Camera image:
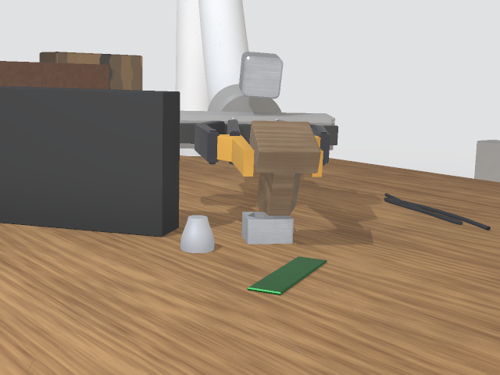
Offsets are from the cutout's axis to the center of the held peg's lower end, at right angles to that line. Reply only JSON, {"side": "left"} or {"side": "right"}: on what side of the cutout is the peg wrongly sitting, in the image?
{"side": "right"}

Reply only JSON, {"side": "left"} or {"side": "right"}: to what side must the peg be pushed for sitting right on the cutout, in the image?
{"side": "left"}

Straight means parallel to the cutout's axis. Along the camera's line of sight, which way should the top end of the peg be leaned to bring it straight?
Away from the camera

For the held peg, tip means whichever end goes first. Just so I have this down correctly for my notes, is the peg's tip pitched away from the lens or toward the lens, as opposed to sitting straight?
Away

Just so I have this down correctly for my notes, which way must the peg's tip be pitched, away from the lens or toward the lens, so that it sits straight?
Toward

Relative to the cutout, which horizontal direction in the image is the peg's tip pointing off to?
Left
